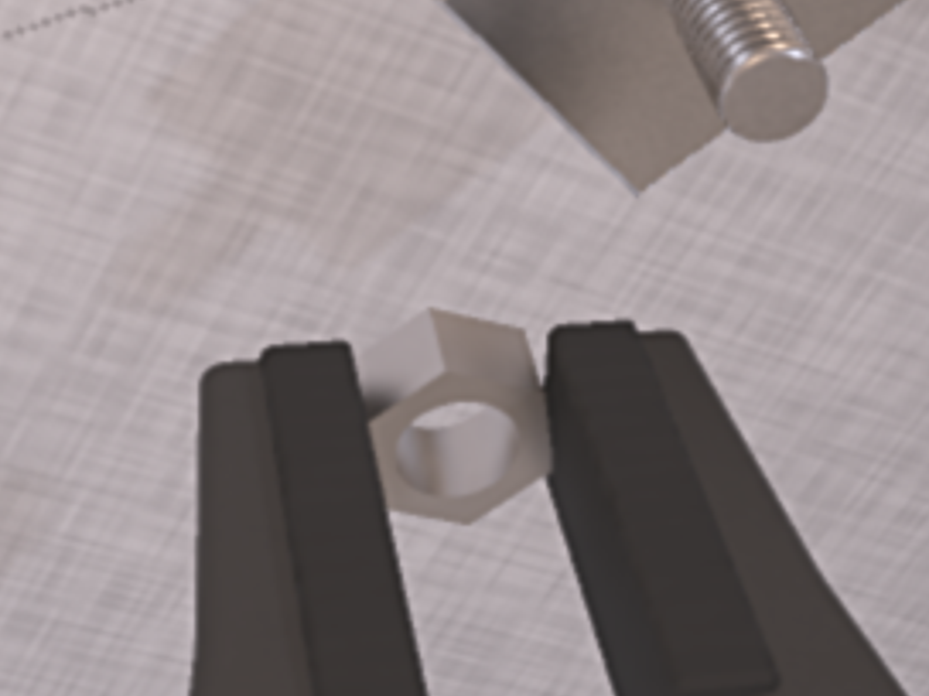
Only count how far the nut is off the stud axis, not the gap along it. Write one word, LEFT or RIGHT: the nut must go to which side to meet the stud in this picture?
RIGHT
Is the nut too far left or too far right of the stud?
left
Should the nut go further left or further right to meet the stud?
right
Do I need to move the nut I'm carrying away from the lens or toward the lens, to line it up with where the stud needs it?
I need to move it toward the lens.
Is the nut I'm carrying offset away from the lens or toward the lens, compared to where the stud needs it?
It's offset away from the lens.
